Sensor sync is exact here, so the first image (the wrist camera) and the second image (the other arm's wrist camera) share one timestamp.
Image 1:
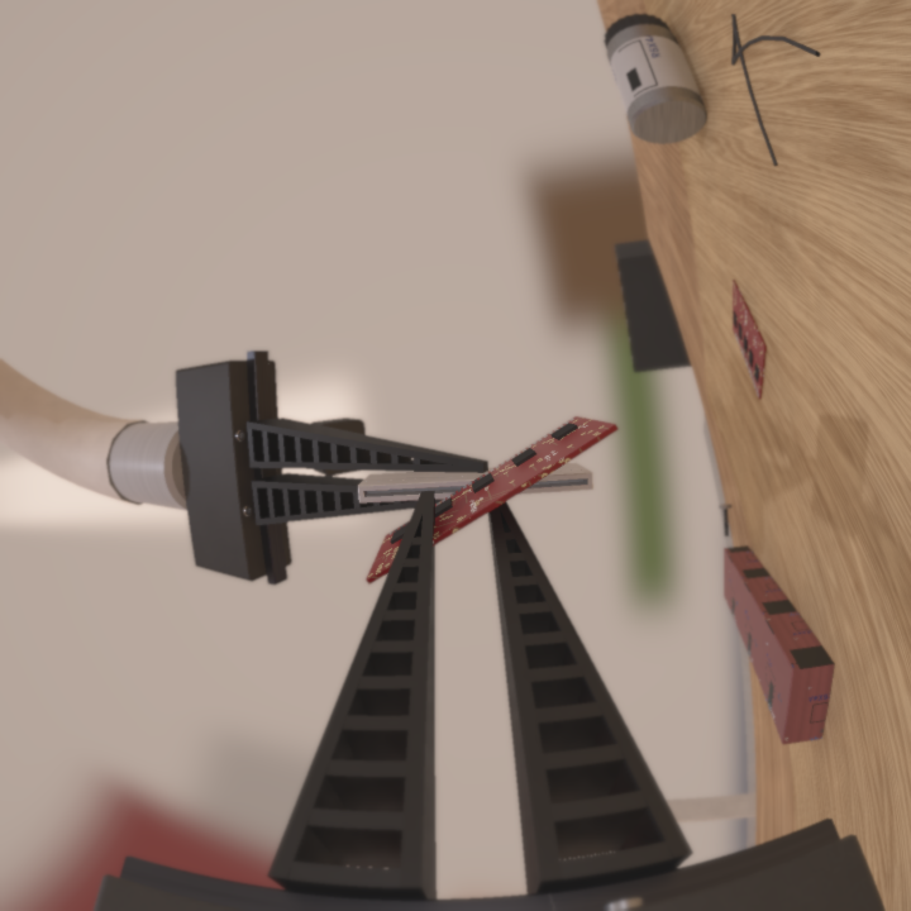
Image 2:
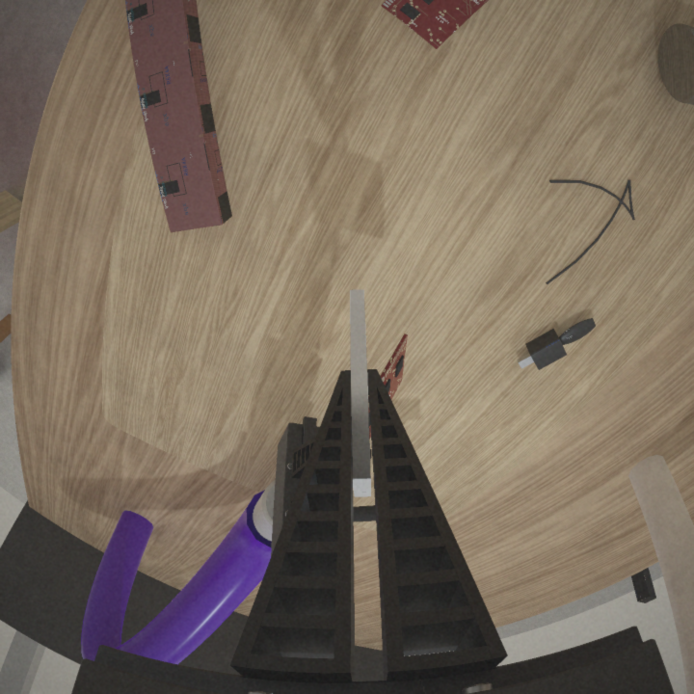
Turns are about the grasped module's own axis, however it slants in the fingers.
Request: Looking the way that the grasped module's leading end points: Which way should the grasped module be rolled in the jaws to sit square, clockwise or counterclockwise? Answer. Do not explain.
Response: Clockwise
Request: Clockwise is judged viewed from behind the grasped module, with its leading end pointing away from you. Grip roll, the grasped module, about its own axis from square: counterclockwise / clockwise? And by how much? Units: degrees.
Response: 29° counterclockwise
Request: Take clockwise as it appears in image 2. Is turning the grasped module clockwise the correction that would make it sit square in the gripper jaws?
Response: No
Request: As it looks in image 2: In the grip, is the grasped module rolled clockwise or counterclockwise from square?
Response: Clockwise
